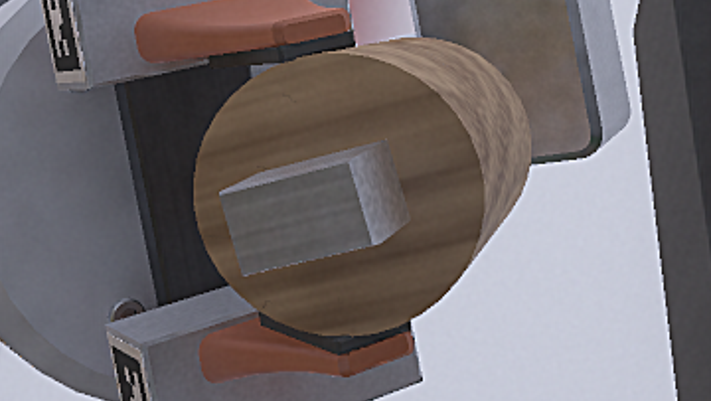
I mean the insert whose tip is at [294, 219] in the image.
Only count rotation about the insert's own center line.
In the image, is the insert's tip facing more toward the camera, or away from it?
toward
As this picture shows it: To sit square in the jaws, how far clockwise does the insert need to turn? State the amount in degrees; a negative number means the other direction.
6
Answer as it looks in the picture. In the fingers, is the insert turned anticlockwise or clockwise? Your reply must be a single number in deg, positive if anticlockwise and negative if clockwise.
6
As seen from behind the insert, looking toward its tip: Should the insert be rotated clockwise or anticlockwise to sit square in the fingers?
anticlockwise
